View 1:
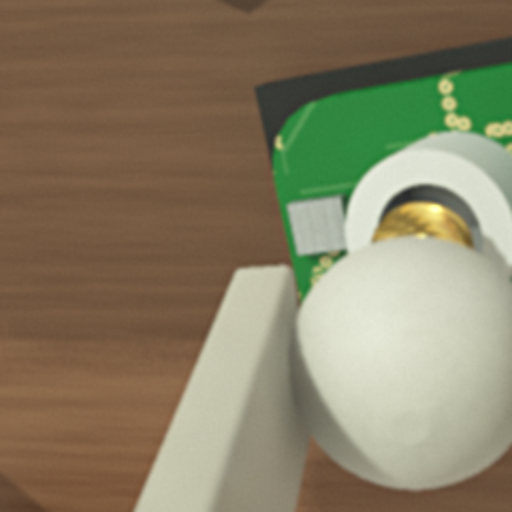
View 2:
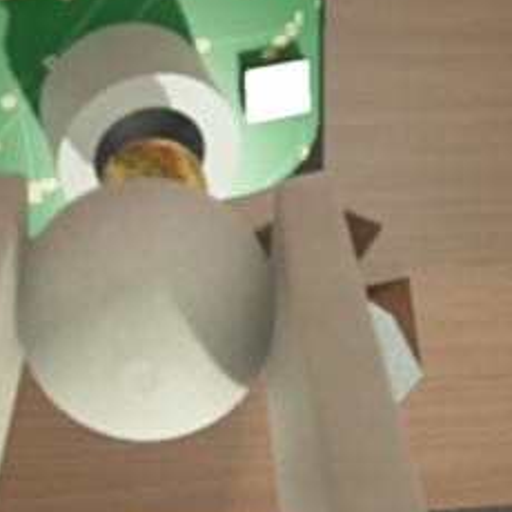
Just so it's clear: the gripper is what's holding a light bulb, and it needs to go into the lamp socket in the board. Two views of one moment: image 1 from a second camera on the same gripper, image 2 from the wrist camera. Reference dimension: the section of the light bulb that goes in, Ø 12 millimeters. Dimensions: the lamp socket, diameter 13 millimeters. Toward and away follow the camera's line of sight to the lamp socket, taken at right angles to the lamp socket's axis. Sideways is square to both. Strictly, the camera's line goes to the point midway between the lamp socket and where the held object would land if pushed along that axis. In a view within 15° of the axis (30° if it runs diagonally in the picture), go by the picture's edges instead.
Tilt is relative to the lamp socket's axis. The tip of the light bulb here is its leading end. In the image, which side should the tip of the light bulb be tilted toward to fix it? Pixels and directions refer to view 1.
Right
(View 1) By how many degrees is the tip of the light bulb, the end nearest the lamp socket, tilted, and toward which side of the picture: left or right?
16° to the left
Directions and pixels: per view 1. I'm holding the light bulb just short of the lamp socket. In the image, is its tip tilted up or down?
Up
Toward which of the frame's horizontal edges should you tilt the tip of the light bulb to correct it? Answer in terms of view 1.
Toward the bottom edge
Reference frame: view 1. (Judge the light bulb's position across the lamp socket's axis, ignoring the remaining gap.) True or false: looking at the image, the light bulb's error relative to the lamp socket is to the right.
True
